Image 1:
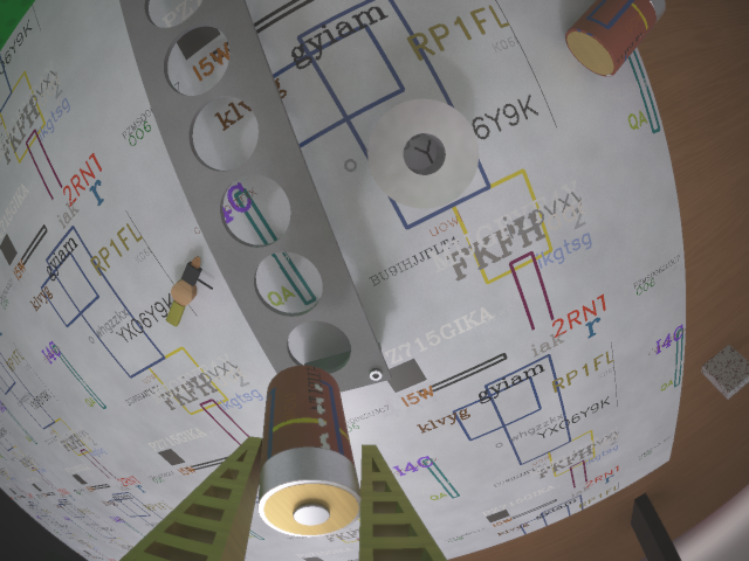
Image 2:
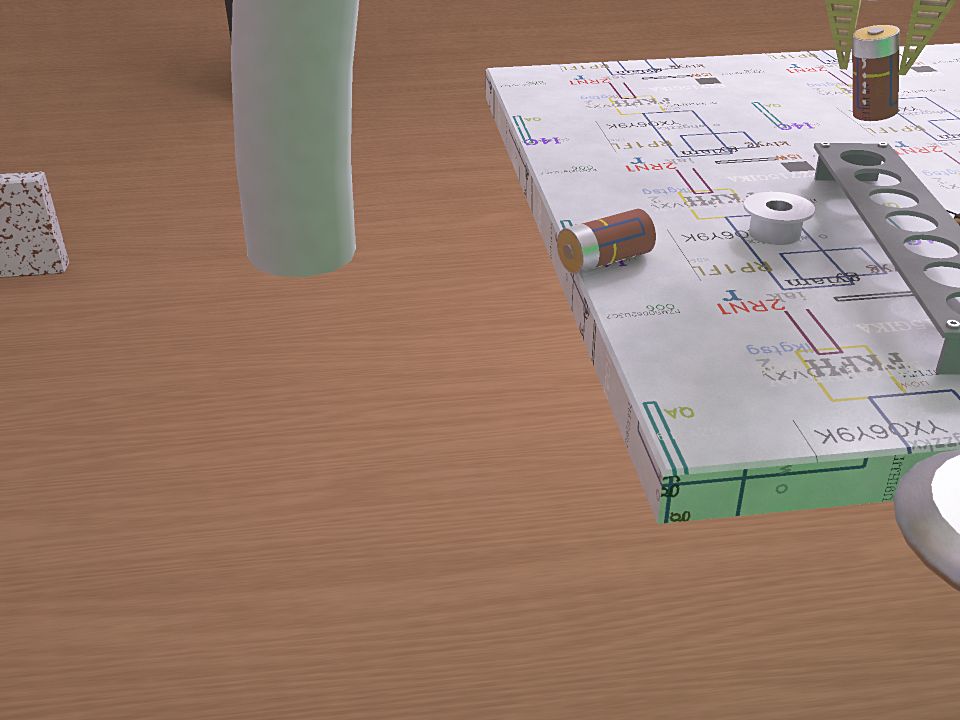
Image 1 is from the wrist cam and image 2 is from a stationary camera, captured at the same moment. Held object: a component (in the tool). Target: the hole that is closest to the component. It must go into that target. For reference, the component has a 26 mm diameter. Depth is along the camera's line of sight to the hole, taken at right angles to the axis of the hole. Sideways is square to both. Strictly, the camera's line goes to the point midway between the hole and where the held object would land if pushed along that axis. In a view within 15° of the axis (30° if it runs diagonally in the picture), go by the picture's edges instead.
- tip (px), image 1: [303, 395]
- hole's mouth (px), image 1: [318, 349]
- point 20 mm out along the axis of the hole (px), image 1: [312, 379]
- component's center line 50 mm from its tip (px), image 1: [311, 512]
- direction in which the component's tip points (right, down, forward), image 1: [-0.19, -0.32, 0.93]
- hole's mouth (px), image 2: [862, 157]
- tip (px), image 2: [875, 112]
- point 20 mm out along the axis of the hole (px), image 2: [869, 127]
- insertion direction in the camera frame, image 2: [0.02, 0.84, 0.55]
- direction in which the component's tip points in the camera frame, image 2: [0.22, 0.81, 0.54]
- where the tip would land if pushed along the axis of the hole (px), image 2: [865, 158]
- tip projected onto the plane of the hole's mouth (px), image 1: [314, 348]

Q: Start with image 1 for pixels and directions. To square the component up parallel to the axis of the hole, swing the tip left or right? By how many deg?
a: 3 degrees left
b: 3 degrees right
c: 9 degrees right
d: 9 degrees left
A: c

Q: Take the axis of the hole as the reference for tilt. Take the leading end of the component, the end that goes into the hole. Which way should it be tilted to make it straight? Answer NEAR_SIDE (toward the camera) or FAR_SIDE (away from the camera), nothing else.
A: NEAR_SIDE

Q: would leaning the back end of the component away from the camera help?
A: yes

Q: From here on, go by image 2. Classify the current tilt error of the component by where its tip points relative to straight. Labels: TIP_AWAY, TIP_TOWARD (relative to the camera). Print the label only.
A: TIP_AWAY
